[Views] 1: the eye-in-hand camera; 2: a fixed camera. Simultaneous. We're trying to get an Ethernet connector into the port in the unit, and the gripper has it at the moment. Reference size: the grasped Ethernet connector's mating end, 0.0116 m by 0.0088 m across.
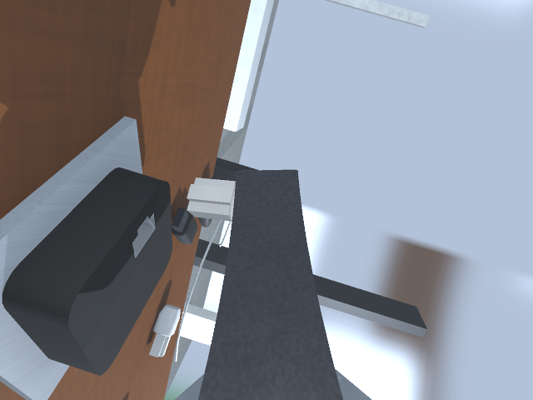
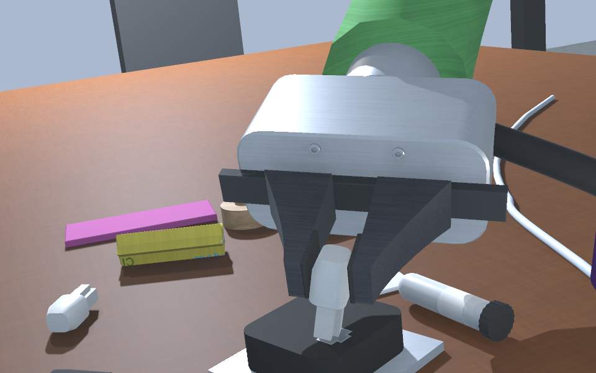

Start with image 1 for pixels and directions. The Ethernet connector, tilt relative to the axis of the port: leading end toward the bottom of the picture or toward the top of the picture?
down
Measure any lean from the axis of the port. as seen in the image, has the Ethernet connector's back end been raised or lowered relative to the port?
it's been raised.
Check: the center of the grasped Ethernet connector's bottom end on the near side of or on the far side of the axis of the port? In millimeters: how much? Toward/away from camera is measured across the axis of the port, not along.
far side, 1.7 mm
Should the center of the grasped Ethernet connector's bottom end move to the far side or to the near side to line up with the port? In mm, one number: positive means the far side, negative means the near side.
-1.7
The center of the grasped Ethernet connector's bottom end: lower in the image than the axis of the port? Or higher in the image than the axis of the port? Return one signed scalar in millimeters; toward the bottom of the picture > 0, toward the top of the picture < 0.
-16.6
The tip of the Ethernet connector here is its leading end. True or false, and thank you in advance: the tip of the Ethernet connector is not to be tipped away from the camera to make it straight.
True
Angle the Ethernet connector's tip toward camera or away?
toward
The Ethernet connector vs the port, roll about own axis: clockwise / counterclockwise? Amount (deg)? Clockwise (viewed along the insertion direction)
counterclockwise, 27°
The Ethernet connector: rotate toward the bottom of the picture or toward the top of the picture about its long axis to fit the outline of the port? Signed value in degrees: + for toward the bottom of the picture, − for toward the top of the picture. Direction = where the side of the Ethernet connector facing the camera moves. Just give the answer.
-27
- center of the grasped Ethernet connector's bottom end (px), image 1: (194, 197)
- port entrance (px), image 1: (144, 235)
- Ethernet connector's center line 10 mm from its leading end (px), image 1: (222, 200)
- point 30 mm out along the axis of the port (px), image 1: (233, 262)
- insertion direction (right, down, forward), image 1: [-0.96, -0.29, 0.03]
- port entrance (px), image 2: (334, 335)
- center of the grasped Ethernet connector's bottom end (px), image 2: (325, 330)
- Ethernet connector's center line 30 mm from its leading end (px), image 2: (333, 262)
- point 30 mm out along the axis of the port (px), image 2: (327, 265)
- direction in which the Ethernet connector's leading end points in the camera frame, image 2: [-0.08, 0.89, 0.44]
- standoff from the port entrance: 11.0 mm
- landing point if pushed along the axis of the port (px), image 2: (328, 356)
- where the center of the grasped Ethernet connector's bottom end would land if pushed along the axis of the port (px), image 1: (163, 187)
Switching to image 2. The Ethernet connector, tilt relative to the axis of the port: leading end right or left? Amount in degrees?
left, 11°
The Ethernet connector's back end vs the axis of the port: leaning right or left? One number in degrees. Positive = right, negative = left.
+11
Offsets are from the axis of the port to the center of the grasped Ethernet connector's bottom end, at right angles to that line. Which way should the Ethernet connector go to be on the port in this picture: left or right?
right
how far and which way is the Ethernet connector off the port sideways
3.1 mm left
